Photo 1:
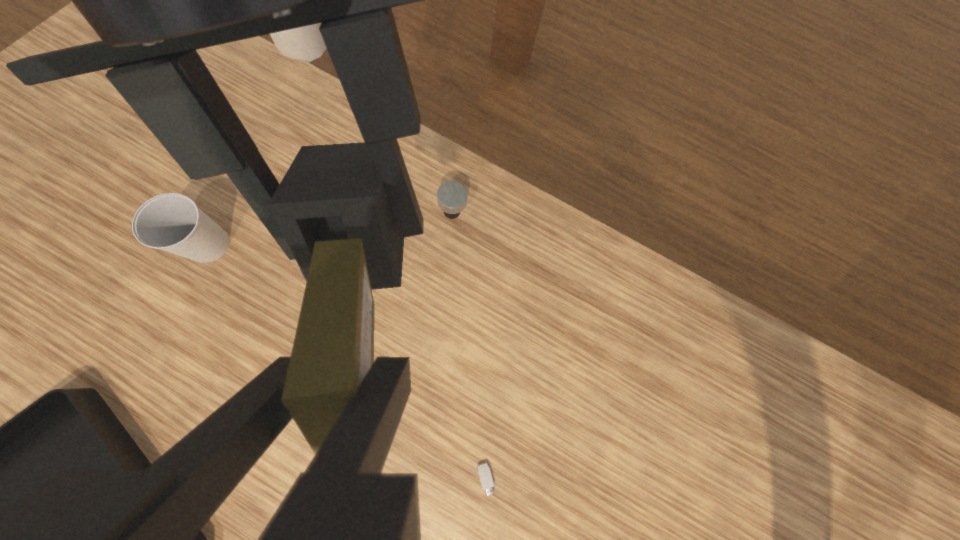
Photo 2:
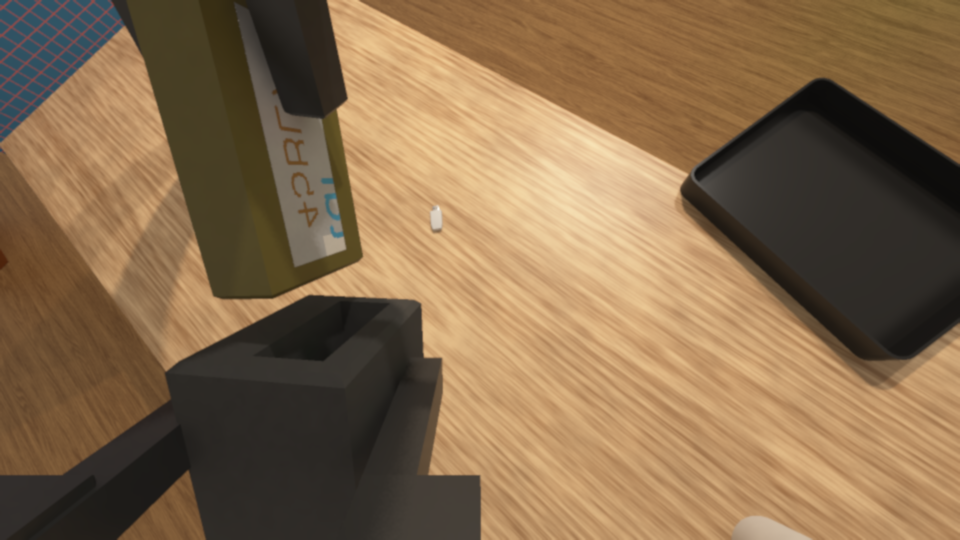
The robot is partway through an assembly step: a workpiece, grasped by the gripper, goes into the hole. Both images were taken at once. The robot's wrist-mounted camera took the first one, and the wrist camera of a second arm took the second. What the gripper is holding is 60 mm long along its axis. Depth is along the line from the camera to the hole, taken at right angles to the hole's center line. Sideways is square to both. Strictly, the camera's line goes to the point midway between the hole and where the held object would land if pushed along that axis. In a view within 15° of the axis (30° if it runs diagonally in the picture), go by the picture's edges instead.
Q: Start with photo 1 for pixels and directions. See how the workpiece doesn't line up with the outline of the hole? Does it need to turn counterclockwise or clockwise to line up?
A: counterclockwise

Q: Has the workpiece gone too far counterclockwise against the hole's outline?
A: No

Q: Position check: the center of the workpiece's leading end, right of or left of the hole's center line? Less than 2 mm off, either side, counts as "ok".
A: right

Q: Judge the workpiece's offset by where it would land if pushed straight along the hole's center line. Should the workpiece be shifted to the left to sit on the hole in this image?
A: Yes

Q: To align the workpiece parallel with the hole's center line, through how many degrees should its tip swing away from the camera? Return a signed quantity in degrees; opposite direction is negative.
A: -3

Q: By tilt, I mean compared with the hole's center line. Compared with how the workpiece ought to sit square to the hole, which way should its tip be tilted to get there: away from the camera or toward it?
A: Toward it

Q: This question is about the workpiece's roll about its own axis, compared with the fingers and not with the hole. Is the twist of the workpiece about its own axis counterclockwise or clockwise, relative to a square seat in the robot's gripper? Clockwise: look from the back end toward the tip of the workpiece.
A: clockwise

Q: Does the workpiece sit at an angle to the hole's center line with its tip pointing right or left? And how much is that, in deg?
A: 5° left
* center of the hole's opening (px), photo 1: x=332, y=254
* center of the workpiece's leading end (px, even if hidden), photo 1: x=347, y=274
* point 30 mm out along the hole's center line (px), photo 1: x=315, y=311
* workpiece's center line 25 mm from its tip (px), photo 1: x=343, y=325
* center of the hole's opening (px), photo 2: x=333, y=325
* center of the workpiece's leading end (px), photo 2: x=301, y=277
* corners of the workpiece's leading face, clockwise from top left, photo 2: x=223, y=299, x=320, y=263, x=358, y=261, x=273, y=298
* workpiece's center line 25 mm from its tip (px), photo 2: x=278, y=175
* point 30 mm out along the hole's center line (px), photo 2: x=320, y=205
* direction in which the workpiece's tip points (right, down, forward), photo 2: [0.09, 0.97, 0.24]
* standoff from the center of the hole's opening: 11.9 mm
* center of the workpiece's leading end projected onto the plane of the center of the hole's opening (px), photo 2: x=307, y=322
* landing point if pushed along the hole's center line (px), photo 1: x=352, y=253
